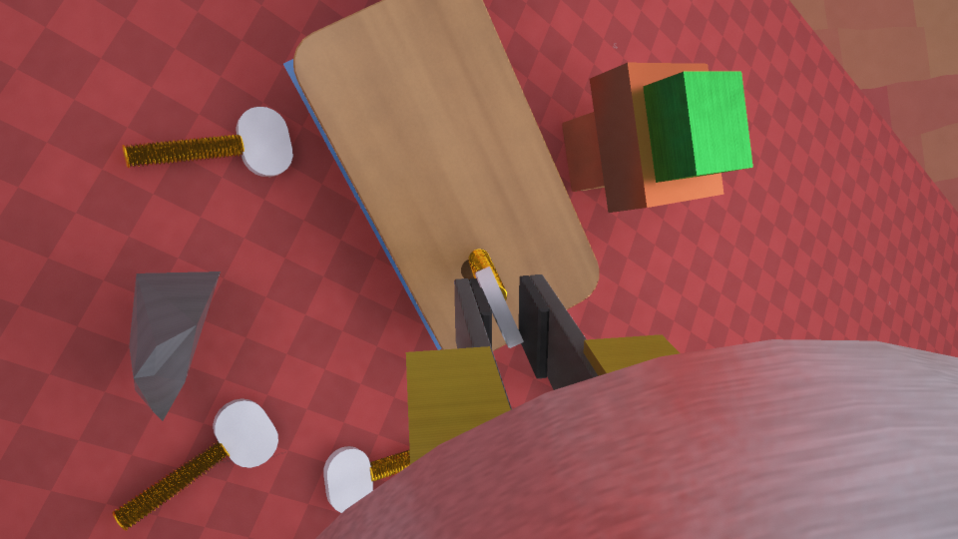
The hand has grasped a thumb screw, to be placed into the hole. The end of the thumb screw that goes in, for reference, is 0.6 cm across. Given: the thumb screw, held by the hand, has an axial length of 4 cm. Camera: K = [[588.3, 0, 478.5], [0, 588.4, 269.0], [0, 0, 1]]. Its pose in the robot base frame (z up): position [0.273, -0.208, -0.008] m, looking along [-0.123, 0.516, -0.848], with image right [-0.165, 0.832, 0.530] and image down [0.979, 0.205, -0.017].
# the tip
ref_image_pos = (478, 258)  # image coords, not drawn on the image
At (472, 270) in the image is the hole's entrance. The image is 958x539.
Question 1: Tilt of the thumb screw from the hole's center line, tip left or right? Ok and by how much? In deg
Right, 5.2 degrees

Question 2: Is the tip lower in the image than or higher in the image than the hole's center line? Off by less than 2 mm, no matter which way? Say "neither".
Higher

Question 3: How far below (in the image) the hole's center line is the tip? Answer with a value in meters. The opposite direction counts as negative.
-0.003

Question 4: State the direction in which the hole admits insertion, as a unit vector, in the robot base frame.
[-0.24, 0.27, -0.93]

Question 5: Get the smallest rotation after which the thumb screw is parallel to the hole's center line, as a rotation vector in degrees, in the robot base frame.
[-3, -11, -2]

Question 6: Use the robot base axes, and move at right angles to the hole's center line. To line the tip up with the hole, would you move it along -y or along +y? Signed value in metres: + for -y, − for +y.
0.000

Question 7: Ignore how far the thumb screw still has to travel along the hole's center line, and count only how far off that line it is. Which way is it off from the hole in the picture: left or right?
Right

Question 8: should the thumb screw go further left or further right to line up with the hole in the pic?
further left

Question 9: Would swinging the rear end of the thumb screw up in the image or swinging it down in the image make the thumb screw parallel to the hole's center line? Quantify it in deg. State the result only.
Up, 9.8 degrees

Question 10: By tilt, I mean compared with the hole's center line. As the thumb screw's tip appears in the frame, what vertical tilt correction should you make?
Tip tilted down

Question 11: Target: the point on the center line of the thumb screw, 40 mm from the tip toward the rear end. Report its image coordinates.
(504, 319)

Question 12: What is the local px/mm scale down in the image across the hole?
3.5

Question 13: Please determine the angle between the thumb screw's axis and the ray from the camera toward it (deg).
20.2 degrees

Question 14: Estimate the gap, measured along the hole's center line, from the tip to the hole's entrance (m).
0.002 m

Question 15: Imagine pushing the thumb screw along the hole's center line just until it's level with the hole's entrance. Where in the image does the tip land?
(477, 257)

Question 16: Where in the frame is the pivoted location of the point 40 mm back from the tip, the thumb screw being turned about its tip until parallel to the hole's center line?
(522, 287)
